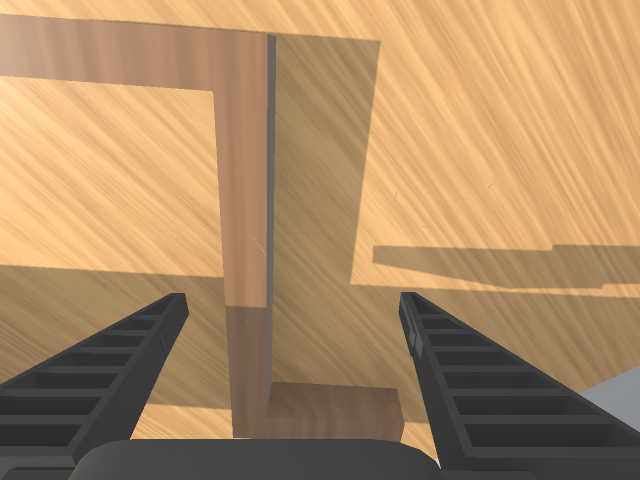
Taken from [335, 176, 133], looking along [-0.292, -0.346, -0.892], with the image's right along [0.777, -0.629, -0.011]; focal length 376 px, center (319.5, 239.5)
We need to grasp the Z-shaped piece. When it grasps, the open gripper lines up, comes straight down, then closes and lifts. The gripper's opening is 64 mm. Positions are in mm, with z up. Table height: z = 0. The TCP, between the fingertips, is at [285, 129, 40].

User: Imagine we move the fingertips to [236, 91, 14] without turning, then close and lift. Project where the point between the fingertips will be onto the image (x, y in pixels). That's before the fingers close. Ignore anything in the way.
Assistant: [270, 378]

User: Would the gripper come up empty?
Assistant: No.

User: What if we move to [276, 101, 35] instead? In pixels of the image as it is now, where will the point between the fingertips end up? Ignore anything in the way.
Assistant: [329, 357]

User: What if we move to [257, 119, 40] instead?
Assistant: [250, 364]

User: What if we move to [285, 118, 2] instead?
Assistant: [318, 264]

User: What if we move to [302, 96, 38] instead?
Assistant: [400, 336]
